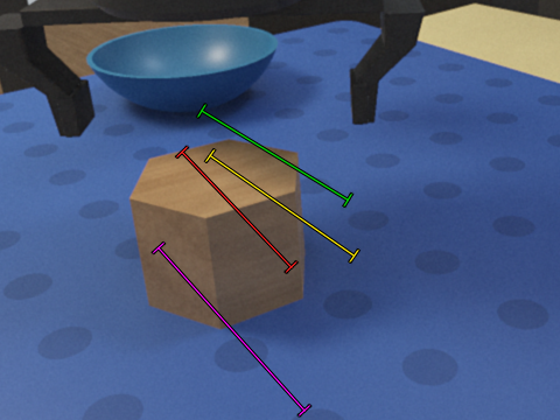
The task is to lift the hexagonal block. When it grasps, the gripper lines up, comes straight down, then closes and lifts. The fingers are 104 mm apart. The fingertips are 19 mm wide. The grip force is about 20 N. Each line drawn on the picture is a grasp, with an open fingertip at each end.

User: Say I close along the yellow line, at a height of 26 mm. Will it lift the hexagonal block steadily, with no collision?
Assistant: Yes
